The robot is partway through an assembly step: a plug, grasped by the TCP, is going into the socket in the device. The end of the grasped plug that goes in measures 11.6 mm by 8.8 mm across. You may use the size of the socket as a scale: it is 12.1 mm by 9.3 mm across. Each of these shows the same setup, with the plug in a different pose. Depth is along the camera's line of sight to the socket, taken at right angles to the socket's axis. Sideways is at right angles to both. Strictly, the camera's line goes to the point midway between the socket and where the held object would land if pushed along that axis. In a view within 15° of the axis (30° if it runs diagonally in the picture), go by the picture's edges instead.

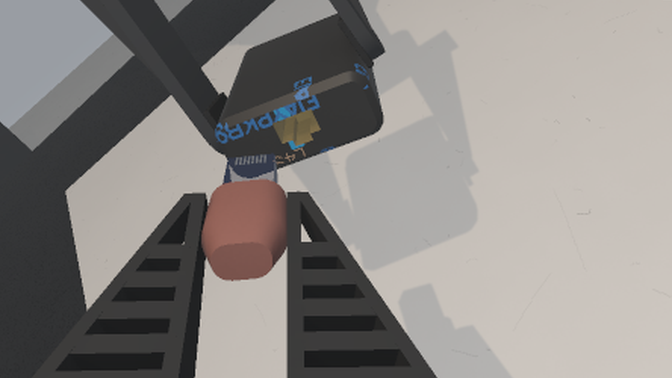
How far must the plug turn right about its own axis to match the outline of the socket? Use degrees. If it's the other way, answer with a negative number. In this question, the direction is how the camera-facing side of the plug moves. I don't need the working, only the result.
-18
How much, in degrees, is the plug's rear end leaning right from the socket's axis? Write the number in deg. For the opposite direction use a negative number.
+3

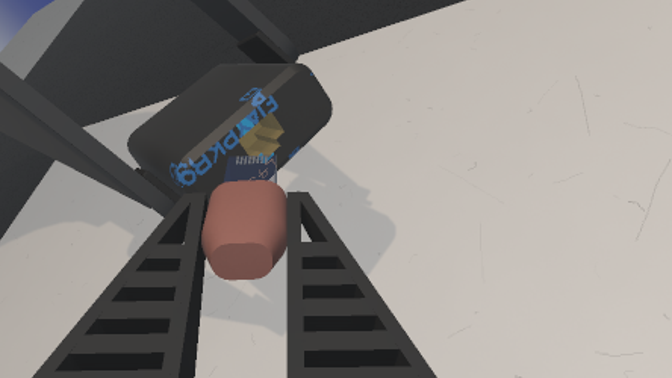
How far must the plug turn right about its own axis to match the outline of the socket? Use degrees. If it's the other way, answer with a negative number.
-29
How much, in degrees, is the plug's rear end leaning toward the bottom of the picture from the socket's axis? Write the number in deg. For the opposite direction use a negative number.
+28

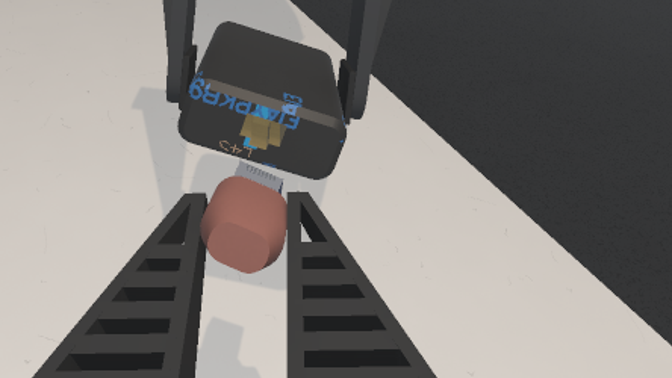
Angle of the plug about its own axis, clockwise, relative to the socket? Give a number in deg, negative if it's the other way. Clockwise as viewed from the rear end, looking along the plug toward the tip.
+4
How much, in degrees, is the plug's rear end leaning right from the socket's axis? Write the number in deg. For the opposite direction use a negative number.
-4

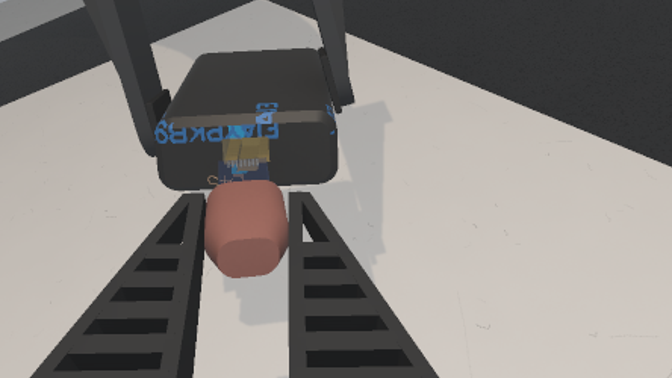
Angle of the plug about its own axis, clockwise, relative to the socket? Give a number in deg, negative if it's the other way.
+1
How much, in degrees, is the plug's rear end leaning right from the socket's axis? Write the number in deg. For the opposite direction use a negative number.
+6

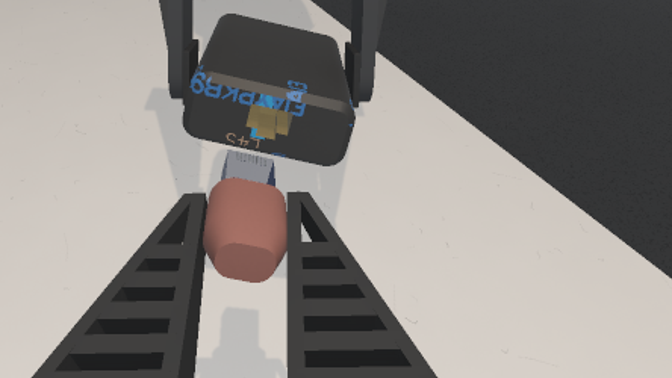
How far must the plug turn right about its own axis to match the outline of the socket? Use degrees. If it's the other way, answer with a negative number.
-2
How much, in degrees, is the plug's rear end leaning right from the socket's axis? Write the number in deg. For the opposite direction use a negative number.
+4

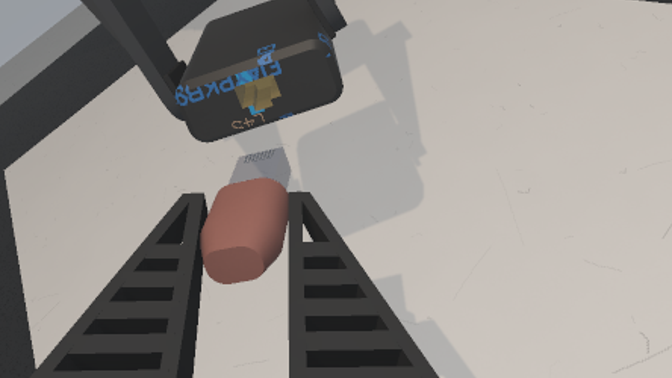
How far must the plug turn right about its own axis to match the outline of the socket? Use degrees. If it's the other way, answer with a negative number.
-1
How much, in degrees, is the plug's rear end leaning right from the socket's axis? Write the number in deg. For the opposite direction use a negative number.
-8

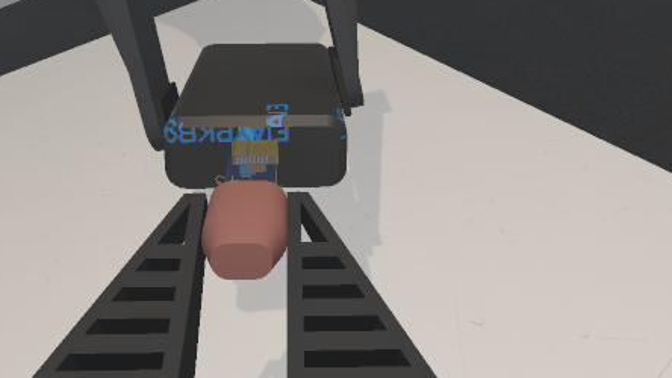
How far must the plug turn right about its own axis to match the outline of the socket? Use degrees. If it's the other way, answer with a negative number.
0
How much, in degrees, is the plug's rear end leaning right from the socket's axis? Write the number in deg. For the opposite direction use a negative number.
0

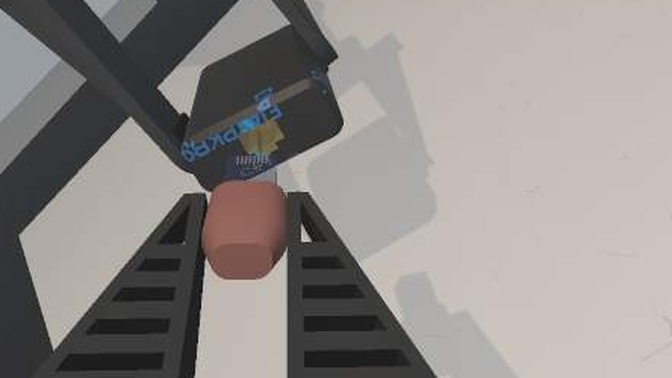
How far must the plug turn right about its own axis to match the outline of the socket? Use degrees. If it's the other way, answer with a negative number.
-26
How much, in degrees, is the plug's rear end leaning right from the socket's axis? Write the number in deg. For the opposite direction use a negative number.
-4
